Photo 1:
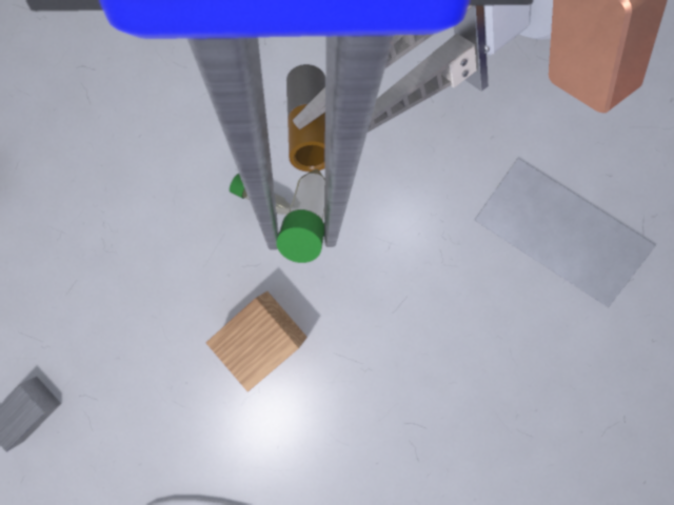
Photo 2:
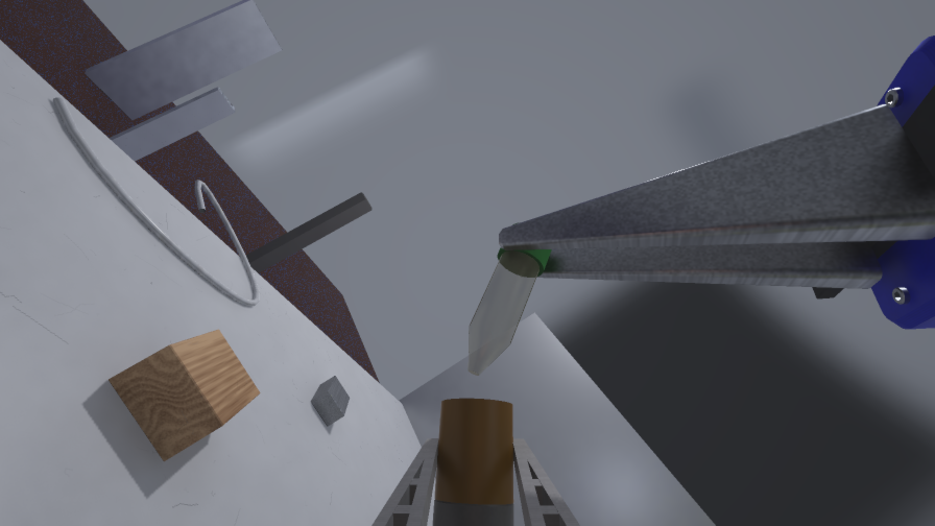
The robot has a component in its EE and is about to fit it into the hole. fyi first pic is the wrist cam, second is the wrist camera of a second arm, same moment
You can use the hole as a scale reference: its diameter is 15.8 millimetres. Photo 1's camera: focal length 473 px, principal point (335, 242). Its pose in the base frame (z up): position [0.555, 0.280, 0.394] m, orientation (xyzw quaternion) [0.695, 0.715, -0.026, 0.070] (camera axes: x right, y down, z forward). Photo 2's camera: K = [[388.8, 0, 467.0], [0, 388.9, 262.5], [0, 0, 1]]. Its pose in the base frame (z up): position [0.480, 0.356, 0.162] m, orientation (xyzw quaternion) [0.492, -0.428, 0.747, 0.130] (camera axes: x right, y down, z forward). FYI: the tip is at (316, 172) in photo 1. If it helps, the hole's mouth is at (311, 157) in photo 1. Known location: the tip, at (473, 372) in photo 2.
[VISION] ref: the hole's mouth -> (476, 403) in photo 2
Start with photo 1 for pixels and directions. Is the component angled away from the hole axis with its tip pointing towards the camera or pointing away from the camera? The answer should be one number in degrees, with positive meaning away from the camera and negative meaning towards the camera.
19
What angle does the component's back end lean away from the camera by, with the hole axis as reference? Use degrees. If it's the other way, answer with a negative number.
-19
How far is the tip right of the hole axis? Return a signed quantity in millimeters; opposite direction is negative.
2.0
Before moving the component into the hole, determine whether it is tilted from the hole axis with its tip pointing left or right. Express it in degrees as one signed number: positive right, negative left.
9
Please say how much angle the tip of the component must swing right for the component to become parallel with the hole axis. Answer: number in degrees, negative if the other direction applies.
-9
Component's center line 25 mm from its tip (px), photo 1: (309, 201)
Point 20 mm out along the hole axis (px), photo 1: (313, 189)
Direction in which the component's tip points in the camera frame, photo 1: [0.09, -0.63, 0.77]
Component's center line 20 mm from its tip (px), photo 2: (496, 319)
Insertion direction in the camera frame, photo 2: [-0.04, 0.89, -0.45]
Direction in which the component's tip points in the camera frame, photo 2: [-0.40, 0.79, -0.46]
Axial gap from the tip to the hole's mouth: 9.1 mm
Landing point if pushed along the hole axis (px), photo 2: (472, 402)
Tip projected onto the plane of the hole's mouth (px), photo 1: (315, 158)
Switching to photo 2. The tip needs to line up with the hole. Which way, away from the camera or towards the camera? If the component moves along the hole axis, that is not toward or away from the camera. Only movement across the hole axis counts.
Away
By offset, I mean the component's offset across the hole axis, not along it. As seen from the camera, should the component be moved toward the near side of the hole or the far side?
far
